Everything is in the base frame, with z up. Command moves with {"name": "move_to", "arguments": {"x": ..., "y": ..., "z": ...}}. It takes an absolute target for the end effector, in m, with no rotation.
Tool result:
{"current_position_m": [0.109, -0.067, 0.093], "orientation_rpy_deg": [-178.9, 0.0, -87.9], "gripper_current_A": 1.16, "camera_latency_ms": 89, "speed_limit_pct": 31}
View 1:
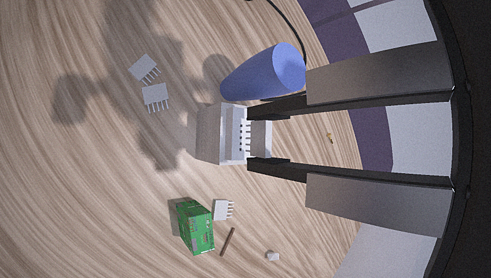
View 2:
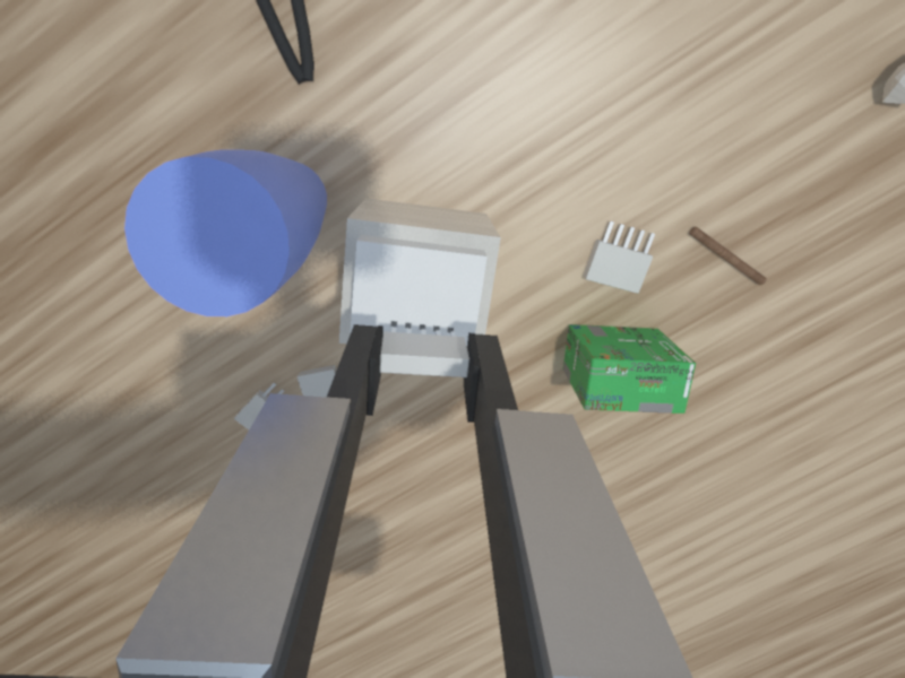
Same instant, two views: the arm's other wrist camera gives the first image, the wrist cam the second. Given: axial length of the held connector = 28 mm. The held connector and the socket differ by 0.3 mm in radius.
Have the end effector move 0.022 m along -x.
{"name": "move_to", "arguments": {"x": 0.087, "y": -0.067, "z": 0.093}}

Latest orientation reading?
[-178.9, 0.0, -87.9]
